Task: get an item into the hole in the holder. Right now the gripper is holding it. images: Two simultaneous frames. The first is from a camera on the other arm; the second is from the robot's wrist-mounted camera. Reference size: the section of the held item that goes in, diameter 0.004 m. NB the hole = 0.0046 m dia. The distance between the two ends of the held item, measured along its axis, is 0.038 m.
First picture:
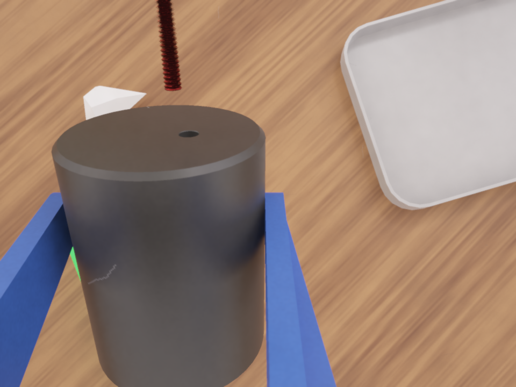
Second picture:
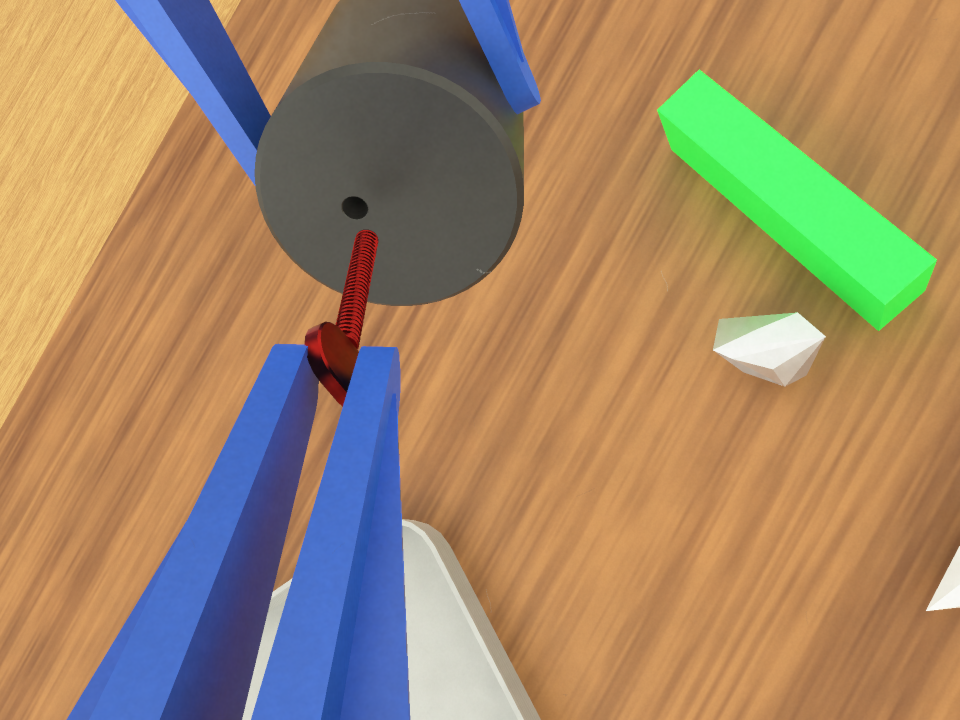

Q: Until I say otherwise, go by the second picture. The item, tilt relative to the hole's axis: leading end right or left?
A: left

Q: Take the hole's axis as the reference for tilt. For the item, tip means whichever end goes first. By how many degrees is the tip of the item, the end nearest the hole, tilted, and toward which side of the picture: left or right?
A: 2° to the left

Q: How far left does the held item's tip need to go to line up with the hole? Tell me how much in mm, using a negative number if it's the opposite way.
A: 3.5

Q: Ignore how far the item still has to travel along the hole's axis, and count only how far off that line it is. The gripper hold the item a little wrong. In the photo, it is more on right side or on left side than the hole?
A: Right side

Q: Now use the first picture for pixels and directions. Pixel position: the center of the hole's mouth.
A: x=188, y=133

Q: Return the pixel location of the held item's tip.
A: x=173, y=89

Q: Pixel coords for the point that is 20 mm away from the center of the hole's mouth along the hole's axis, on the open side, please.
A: x=181, y=42

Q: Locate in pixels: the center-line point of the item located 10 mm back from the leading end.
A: x=168, y=42

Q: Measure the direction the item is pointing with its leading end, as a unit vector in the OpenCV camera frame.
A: [0.02, 0.90, 0.43]

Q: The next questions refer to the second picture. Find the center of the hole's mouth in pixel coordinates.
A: x=355, y=208

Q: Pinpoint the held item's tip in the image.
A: x=367, y=238

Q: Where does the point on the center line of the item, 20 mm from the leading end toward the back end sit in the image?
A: x=352, y=309

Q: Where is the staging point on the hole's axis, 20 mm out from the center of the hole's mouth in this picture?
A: x=335, y=269

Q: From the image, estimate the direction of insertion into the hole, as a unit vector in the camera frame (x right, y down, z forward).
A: [0.04, -0.63, 0.77]

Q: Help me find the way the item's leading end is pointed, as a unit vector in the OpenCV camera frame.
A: [0.01, -0.65, 0.76]

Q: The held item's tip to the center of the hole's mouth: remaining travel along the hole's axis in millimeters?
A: 9.7 mm

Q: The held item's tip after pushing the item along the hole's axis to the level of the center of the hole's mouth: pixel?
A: x=375, y=210

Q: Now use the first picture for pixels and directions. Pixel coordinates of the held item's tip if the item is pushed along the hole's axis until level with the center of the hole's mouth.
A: x=176, y=131

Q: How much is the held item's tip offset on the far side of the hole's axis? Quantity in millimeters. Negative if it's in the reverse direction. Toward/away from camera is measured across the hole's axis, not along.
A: 2.4
